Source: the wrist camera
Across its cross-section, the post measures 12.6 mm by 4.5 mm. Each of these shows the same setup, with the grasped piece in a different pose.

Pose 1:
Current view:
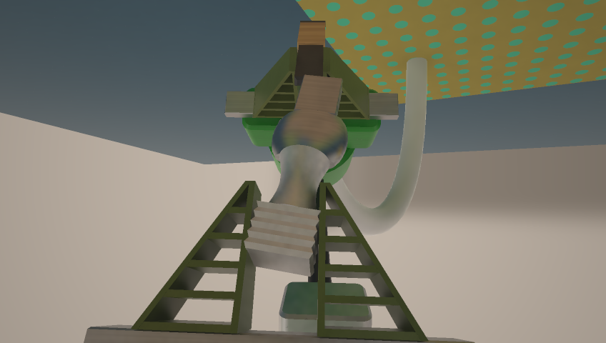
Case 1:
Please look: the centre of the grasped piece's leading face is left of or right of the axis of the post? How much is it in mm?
Right, 6 mm

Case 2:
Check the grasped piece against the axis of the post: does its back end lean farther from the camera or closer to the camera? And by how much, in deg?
Farther, 14 degrees

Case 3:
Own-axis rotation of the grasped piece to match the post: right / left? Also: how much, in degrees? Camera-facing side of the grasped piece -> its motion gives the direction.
0 degrees

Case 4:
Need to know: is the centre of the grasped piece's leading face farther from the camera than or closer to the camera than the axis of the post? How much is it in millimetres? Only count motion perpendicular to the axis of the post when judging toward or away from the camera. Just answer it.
Closer, 1 mm

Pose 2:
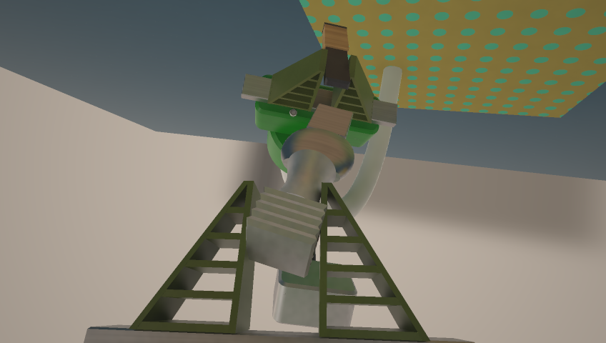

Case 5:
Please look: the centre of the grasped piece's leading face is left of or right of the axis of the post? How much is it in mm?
Left, 2 mm

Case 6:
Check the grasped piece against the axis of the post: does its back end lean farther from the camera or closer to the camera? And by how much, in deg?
Closer, 6 degrees

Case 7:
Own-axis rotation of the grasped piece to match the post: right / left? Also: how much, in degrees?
Right, 4 degrees

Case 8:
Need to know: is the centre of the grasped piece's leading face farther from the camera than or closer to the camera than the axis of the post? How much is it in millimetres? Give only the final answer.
Farther, 4 mm
